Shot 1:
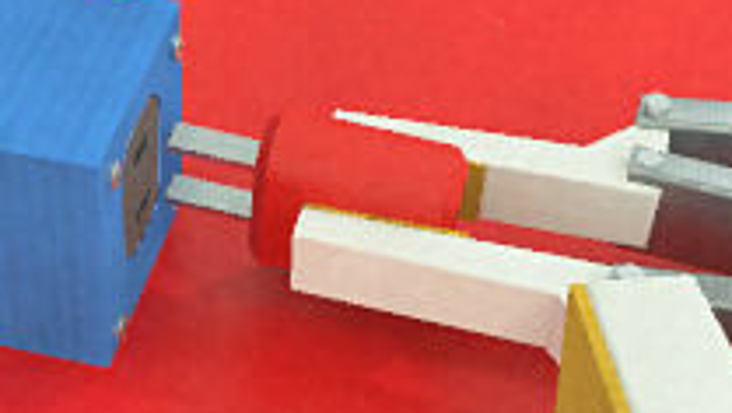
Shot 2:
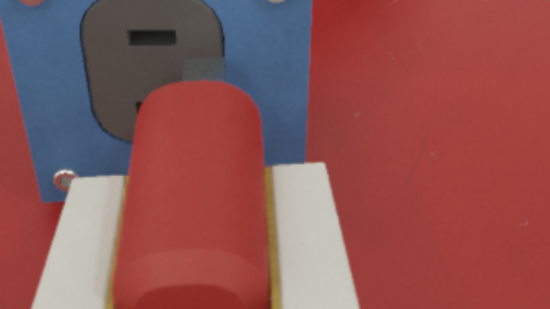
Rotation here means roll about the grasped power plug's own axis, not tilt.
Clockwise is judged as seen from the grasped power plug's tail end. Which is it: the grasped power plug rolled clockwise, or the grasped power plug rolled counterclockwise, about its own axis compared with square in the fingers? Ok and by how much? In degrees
0°

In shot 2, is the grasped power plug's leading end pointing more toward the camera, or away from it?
away
